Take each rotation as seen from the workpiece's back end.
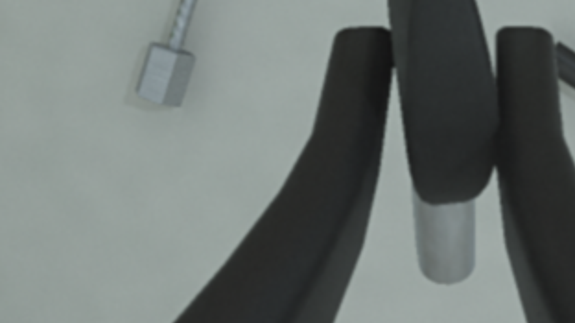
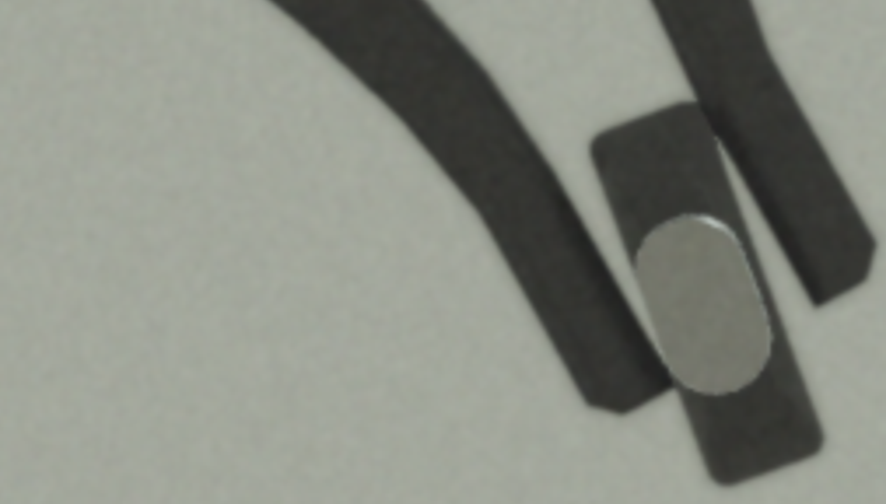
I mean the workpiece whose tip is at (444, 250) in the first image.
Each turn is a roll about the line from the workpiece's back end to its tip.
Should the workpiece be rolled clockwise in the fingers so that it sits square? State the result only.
Yes

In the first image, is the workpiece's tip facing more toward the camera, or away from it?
Away

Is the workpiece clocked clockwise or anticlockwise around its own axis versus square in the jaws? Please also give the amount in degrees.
Anticlockwise, 9°
